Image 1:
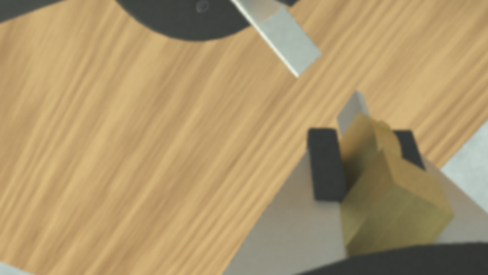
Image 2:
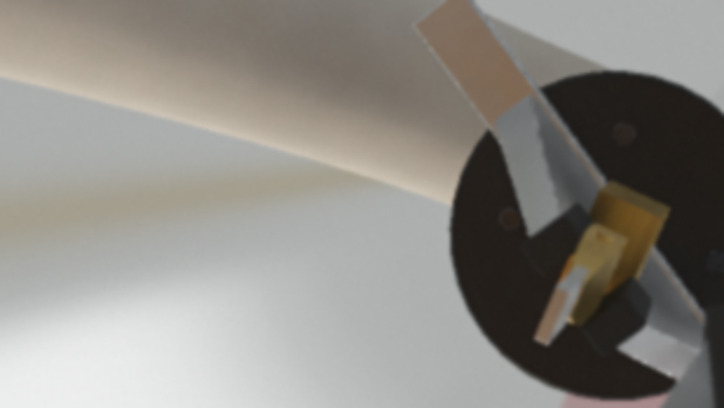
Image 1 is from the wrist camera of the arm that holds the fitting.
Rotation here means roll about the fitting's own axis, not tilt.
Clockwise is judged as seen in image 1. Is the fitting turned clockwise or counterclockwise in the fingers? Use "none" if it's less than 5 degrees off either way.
Clockwise
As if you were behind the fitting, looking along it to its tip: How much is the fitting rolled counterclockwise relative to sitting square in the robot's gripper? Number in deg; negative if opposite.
-29.3
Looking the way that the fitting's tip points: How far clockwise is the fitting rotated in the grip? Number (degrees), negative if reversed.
29.3
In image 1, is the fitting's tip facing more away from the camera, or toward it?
Away
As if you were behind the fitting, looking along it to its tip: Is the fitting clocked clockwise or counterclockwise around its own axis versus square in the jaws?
Clockwise
